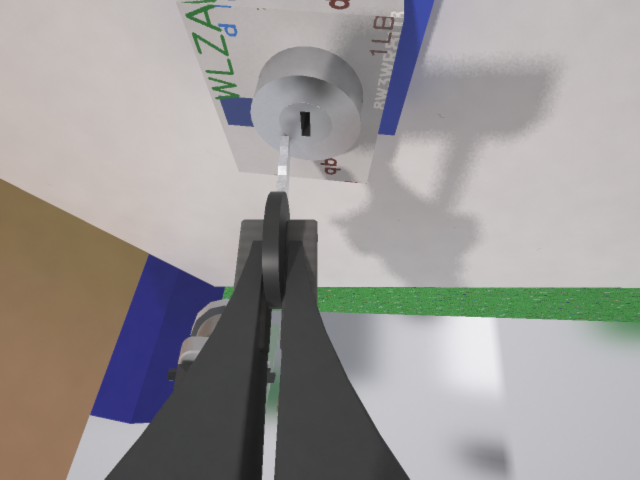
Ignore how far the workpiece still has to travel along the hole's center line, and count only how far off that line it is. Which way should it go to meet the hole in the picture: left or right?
Right

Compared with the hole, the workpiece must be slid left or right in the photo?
Right

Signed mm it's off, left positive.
4.6 mm

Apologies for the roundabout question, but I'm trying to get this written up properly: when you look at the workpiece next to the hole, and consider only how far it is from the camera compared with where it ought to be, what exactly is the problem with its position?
It's too far from the camera

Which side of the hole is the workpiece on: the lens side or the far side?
the far side

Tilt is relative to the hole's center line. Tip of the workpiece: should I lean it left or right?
Right.

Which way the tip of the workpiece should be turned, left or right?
It should be turned to the right.
